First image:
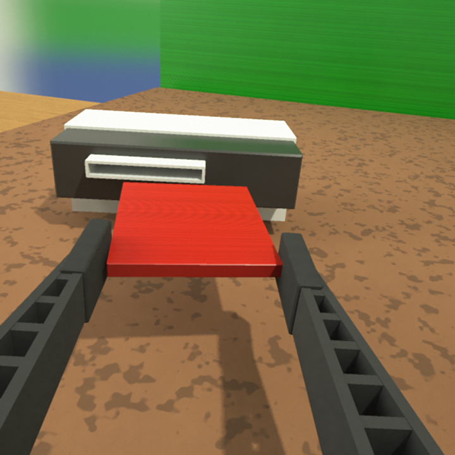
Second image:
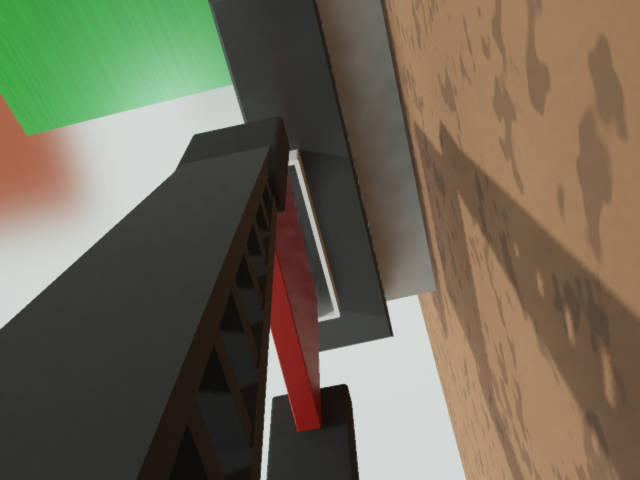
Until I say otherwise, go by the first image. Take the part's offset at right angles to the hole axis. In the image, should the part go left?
Yes

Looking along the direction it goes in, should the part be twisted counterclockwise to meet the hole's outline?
Yes.

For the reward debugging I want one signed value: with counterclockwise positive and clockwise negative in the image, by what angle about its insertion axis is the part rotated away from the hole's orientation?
-2°

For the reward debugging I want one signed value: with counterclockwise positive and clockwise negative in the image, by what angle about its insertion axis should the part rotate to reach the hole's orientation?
2°

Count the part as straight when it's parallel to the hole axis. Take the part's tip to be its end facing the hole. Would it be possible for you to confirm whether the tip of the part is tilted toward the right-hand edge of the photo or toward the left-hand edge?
It is tilted toward the left-hand edge.

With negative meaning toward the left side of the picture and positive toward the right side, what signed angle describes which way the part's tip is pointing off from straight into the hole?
-6°

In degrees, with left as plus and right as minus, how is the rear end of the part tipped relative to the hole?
-6°
